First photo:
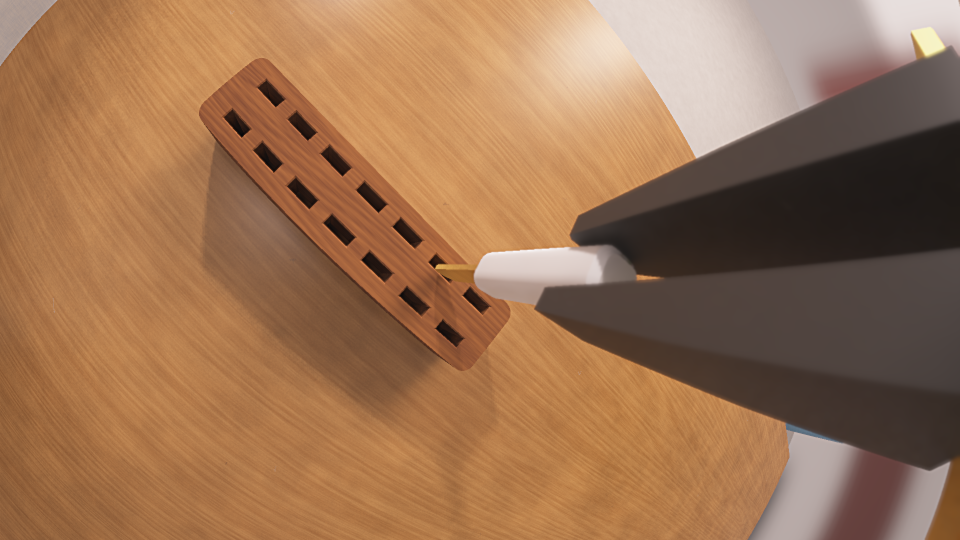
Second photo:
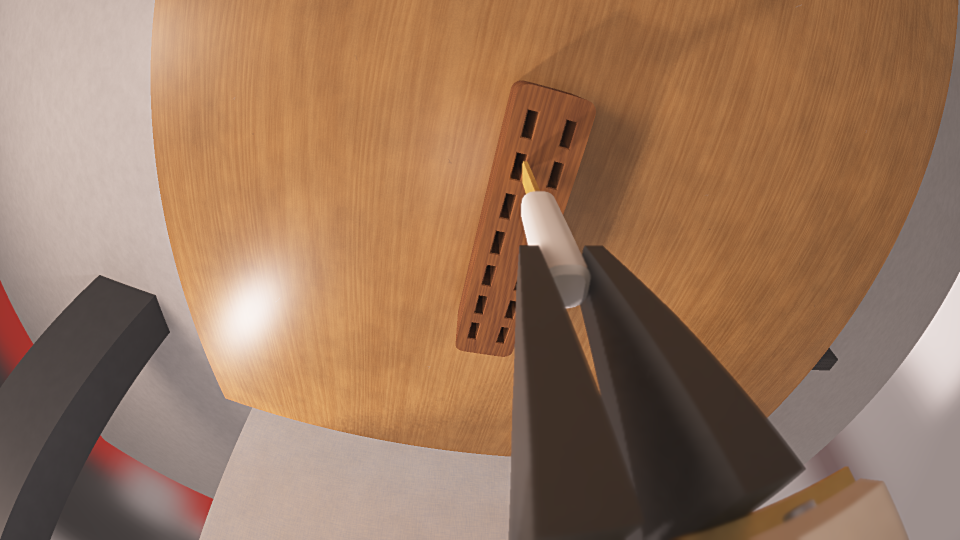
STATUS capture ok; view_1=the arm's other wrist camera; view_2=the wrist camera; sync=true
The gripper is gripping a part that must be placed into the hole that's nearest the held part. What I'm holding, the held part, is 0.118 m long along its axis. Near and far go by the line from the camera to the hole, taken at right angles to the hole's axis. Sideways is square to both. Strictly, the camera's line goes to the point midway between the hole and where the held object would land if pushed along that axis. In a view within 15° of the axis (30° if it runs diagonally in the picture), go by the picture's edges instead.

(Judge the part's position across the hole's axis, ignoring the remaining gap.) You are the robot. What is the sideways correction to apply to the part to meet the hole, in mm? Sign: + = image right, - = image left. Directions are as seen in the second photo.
-2 mm
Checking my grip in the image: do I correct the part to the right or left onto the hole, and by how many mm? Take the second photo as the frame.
Left, 2 mm
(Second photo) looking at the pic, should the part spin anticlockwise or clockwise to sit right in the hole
clockwise
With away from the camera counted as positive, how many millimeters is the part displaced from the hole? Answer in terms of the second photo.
1 mm
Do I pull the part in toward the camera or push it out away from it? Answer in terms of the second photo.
Pull it in toward the camera, 1 mm.
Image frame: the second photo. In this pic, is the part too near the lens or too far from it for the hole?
Too far
